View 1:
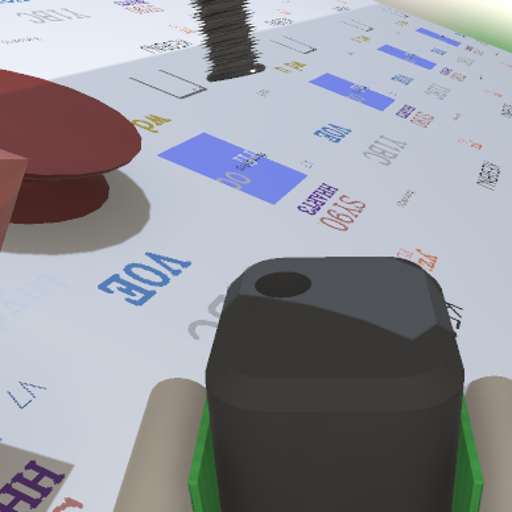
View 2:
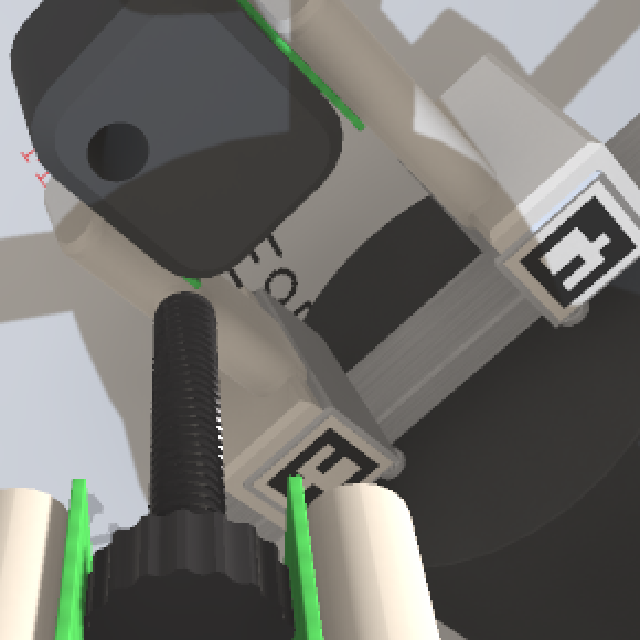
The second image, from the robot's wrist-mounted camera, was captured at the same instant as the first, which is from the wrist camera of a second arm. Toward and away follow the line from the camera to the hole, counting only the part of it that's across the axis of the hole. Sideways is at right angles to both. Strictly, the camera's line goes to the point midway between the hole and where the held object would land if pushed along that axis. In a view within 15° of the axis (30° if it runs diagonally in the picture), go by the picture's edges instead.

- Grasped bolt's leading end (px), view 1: (236, 76)
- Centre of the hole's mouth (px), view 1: (283, 284)
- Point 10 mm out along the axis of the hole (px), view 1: (279, 205)
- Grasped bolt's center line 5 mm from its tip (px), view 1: (224, 20)
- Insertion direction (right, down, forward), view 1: [0.02, 0.87, 0.50]
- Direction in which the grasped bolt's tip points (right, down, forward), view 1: [0.18, 0.91, 0.37]
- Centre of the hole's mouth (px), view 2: (118, 152)
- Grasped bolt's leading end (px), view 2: (185, 316)
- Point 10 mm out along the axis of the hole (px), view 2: (134, 190)
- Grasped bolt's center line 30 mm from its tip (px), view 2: (187, 529)
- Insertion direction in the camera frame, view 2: [-0.18, -0.55, 0.81]
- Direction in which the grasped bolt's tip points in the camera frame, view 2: [0.03, -0.58, 0.81]
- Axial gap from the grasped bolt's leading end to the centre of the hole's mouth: 25.5 mm
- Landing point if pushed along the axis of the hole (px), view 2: (136, 203)
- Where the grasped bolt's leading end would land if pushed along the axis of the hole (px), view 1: (254, 308)
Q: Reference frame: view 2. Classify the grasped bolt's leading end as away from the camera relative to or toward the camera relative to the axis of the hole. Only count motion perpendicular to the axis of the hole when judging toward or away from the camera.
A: Away
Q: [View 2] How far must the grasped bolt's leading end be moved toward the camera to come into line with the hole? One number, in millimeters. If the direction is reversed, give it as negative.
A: 6.5
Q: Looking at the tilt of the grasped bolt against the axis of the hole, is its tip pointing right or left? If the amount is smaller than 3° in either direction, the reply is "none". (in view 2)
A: Right
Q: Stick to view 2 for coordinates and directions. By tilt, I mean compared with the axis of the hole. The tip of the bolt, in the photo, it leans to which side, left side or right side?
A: right
